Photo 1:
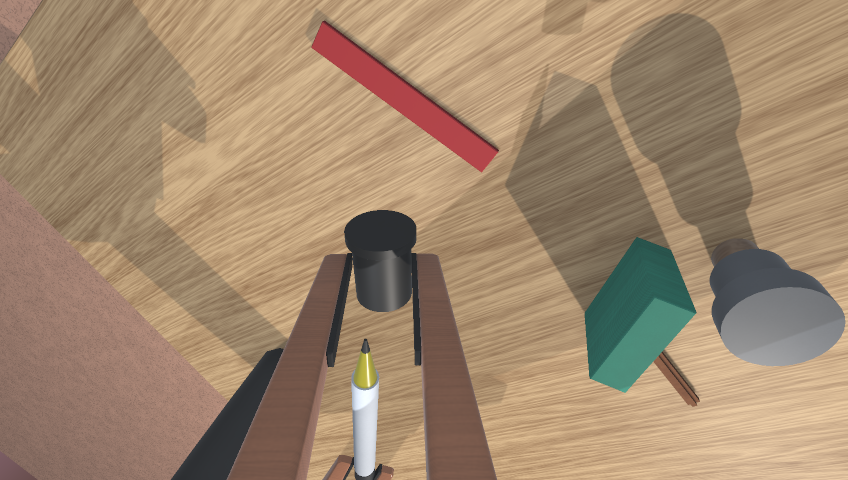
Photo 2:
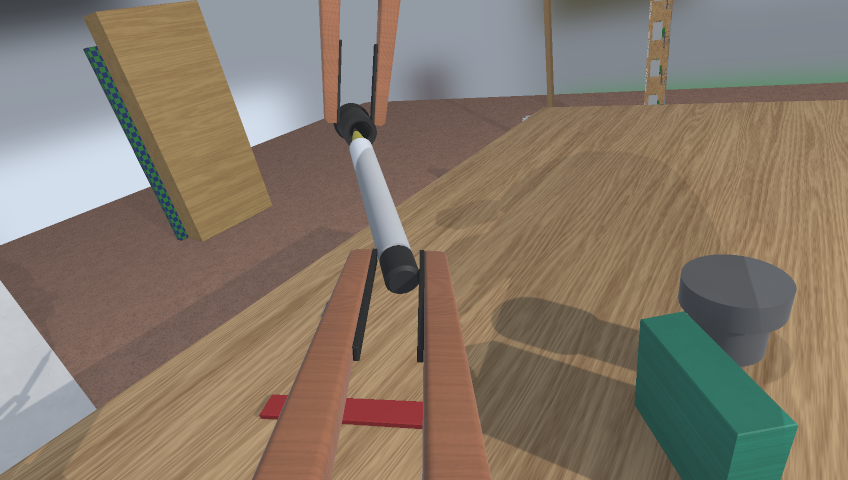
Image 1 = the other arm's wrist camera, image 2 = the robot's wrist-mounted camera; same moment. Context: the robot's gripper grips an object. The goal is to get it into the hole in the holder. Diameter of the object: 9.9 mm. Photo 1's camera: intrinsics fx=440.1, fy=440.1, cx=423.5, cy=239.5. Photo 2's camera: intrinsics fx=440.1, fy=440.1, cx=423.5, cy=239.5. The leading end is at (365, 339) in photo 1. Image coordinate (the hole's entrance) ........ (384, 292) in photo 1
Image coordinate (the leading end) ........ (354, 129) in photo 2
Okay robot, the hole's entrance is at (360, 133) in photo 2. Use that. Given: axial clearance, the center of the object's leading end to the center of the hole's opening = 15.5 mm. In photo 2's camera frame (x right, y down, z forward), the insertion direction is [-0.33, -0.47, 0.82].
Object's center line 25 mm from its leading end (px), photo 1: (365, 380)
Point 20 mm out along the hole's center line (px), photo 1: (386, 335)
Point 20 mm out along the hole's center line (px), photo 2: (369, 144)
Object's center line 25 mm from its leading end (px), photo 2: (361, 150)
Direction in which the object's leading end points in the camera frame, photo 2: [-0.24, -0.56, 0.79]
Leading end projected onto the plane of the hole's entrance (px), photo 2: (348, 121)
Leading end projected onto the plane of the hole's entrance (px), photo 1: (362, 305)
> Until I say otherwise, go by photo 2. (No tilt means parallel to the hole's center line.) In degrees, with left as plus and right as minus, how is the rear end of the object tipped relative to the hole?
+5.3°
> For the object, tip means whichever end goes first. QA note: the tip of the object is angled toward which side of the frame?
Right
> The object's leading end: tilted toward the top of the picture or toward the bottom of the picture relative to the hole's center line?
Up
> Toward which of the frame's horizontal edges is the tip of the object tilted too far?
Toward the top edge
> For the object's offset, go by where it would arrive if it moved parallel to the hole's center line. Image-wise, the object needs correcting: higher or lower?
Lower
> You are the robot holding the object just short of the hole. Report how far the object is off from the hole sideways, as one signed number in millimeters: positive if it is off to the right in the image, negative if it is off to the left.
-5.6 mm
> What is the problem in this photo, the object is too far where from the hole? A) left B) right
A
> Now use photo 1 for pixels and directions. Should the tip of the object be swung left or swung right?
It should be swung left.
